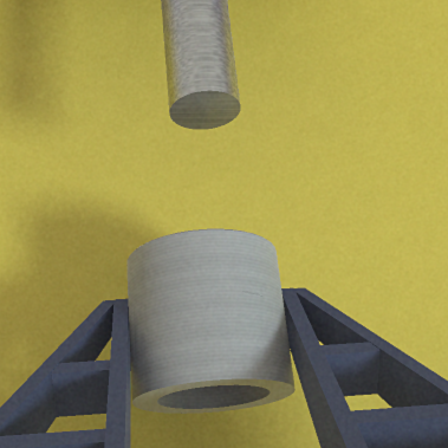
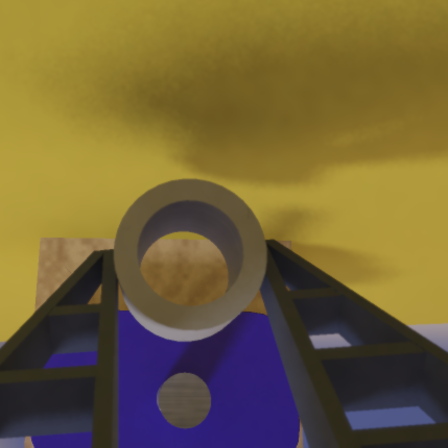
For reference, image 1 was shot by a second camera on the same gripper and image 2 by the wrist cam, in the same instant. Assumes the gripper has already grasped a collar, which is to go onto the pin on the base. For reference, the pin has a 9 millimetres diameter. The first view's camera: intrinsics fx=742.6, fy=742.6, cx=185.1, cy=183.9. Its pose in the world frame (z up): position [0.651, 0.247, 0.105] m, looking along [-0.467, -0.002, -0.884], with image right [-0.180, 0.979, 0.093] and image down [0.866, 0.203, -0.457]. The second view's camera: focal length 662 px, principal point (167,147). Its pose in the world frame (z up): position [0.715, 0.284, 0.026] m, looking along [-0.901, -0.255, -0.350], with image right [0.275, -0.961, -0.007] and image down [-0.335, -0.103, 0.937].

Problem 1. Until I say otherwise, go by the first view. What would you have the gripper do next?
Shift the collar 2.3 mm right and 19.2 mm towards the camera. Then push it straight on.
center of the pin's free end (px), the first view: (205,110)
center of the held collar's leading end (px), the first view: (201,258)
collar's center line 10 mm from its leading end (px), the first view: (207,327)
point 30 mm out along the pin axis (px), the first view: (228,347)
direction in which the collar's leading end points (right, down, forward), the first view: [-0.07, -0.89, 0.45]
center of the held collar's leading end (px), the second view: (183,275)
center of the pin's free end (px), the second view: (184,400)
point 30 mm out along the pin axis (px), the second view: (196,402)
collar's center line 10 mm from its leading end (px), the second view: (186,264)
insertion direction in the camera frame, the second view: [-0.02, 0.35, 0.94]
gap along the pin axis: 12.1 mm
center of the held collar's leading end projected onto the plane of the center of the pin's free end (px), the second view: (180,286)
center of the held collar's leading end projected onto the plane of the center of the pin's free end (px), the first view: (194,181)
